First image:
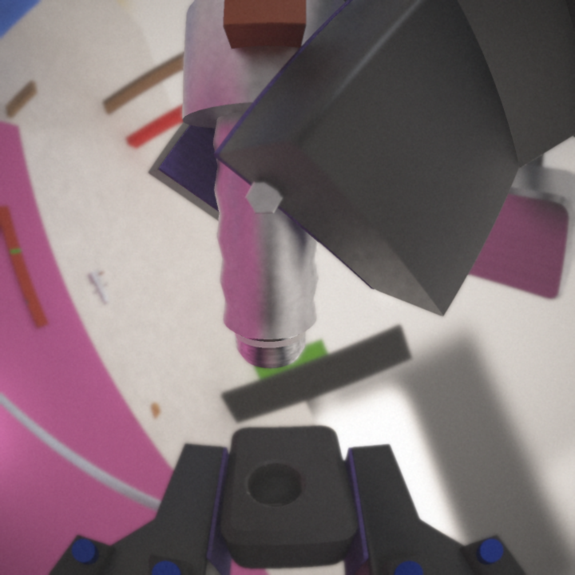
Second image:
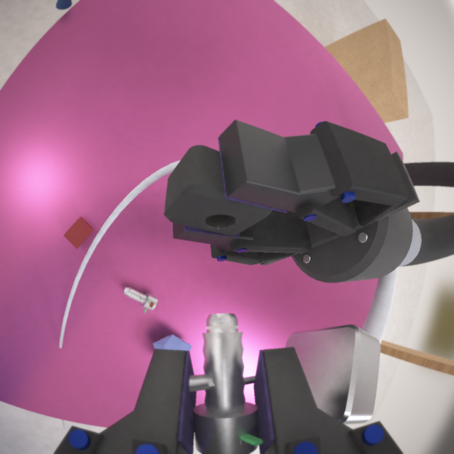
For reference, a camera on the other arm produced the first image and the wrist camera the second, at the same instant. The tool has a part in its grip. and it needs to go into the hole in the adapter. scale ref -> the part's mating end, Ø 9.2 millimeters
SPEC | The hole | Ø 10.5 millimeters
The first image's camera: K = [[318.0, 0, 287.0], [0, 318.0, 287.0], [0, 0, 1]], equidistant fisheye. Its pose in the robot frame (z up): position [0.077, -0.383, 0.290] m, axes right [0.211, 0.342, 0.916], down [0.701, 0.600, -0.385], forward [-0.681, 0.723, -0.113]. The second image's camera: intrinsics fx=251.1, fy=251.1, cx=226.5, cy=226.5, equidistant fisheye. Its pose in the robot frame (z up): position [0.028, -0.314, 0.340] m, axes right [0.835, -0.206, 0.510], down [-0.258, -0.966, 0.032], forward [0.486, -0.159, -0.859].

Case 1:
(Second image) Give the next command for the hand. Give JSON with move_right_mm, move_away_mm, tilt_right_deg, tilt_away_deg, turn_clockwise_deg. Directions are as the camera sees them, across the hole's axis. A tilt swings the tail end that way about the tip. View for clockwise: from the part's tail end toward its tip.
{"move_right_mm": 0.0, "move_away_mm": 0.2, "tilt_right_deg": -1, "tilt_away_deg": 0, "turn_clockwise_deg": 0}
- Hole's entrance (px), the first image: [275, 482]
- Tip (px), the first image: [270, 351]
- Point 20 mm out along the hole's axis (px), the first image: [271, 406]
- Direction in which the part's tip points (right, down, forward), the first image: [0.00, 0.93, 0.36]
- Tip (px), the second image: [221, 314]
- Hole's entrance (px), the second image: [220, 222]
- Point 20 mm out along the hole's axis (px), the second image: [221, 282]
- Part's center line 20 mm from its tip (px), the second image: [224, 381]
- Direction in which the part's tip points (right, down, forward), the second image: [-0.04, -0.91, 0.41]
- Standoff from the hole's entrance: 30 mm
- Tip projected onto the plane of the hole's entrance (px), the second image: [220, 222]
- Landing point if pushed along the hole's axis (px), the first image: [276, 481]
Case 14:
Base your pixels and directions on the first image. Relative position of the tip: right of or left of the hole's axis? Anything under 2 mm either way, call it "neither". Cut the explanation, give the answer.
neither
